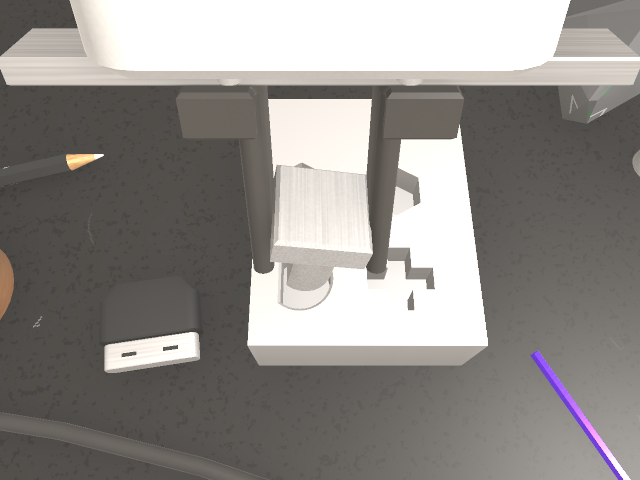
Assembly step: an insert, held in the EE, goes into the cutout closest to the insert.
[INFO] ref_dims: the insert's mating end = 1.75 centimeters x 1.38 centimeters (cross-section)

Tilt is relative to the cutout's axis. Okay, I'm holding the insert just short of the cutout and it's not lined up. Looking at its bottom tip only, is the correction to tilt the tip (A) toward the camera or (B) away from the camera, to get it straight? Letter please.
B
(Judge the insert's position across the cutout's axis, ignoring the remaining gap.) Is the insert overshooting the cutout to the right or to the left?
right
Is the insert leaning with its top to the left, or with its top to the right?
Top to the right
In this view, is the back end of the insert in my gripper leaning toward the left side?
No
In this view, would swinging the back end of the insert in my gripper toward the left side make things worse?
No
